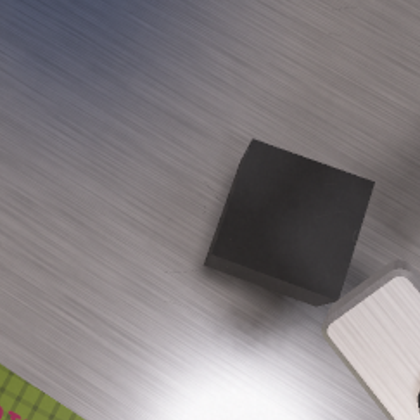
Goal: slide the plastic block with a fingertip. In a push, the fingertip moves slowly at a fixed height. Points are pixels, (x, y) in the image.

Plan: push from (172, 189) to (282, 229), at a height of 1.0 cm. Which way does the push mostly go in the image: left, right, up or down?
right

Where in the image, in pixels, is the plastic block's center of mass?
(285, 225)

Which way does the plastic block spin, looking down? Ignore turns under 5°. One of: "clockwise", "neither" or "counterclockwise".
neither
